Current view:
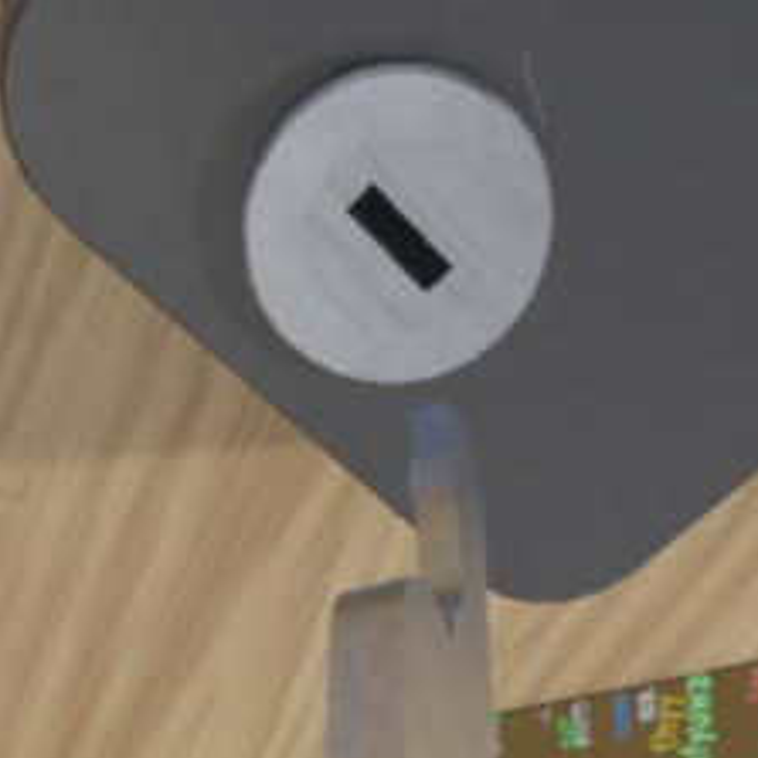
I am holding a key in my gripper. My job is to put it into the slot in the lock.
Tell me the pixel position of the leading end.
(445, 433)

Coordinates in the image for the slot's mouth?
(400, 239)

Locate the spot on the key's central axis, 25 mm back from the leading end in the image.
(452, 723)

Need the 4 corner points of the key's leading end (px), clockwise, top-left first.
(420, 420), (458, 410), (470, 445), (432, 455)

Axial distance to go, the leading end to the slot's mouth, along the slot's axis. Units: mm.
33 mm

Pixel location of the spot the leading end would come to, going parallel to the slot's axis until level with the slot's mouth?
(374, 181)

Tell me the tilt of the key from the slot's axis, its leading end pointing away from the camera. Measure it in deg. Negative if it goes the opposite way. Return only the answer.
-1

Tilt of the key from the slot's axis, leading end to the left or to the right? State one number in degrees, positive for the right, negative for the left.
9

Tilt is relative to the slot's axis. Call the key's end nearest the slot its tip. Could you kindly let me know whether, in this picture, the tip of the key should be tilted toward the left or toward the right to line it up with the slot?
The tip should be tilted toward the left.

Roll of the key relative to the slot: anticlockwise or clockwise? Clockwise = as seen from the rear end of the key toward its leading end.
clockwise

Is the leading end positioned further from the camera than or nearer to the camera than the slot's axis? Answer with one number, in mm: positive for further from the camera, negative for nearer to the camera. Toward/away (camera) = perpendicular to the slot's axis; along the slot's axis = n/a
-5

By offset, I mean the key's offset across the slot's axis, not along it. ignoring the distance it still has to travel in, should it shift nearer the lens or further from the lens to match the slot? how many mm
further from the lens, 5 mm
